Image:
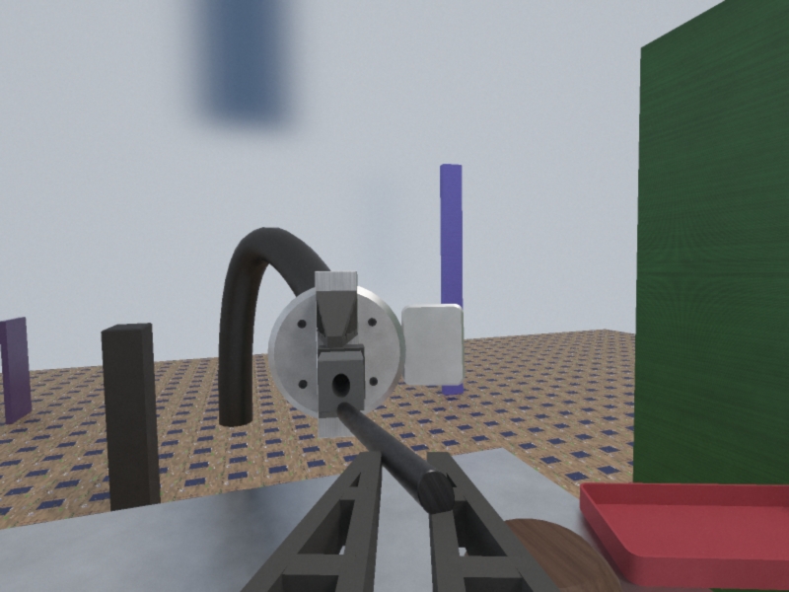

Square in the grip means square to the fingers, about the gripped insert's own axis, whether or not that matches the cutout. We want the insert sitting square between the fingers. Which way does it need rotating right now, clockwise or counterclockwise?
It needs rotating clockwise, by 28.0°.
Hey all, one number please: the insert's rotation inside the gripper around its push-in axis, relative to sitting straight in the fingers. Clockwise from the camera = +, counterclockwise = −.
-28.0°
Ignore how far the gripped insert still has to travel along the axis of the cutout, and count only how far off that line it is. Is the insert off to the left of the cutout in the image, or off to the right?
It's off to the right.
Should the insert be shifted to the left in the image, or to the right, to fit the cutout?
It should be shifted to the left.
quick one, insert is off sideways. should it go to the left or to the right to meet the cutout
to the left
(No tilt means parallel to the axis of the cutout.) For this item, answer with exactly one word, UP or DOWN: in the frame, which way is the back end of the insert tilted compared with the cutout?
UP
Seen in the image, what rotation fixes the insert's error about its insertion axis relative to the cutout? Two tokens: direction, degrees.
clockwise 26.3
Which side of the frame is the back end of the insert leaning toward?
Right
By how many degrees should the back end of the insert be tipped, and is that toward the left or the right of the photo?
10.1°, toward the left.
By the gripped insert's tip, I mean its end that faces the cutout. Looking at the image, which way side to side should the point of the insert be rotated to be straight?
Right
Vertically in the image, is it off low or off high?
Low
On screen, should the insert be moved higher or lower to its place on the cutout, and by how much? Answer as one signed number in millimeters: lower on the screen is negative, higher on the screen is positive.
+9.2 mm
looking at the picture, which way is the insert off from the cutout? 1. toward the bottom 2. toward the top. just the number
1
